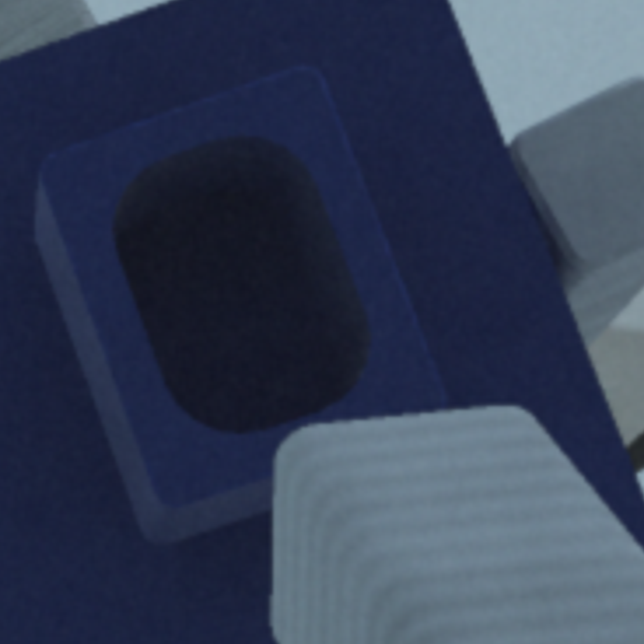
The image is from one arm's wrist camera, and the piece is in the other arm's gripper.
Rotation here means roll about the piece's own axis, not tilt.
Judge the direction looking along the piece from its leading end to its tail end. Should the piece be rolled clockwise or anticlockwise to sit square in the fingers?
Anticlockwise
